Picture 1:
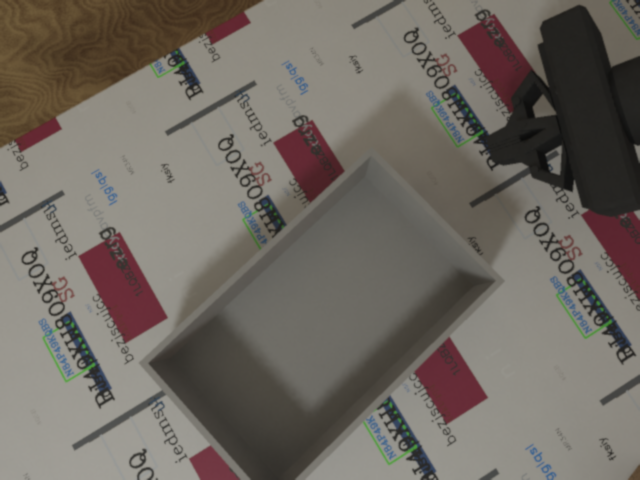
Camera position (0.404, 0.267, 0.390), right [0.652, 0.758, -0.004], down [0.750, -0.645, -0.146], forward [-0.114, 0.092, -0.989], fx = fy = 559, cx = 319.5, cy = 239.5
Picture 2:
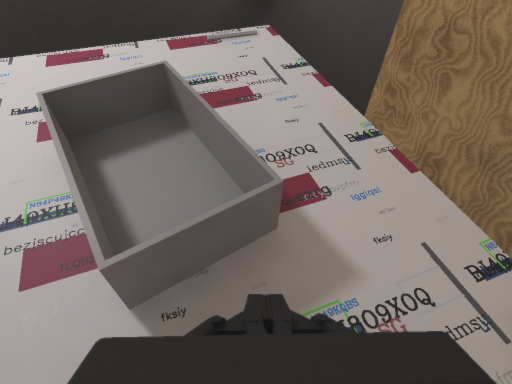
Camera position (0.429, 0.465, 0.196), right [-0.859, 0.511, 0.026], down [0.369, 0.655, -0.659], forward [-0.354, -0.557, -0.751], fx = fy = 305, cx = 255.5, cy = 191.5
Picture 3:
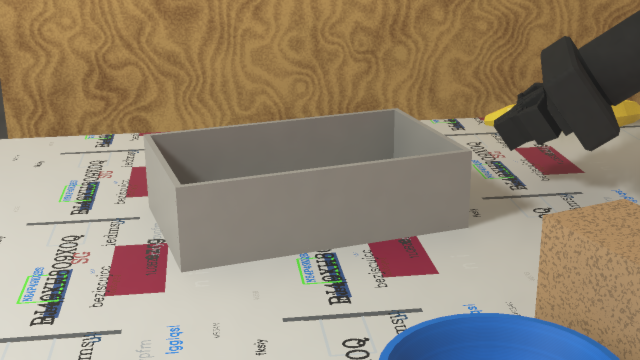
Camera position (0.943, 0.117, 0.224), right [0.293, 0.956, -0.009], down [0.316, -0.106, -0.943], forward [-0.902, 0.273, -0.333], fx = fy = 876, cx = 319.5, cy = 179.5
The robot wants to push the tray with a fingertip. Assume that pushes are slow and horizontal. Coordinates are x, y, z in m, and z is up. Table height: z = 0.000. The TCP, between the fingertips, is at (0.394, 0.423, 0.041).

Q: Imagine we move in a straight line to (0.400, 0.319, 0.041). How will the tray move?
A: It slides along with almost no turn.

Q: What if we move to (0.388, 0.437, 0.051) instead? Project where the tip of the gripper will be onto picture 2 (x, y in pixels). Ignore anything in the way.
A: (292, 328)

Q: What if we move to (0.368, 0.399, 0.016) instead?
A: (277, 275)
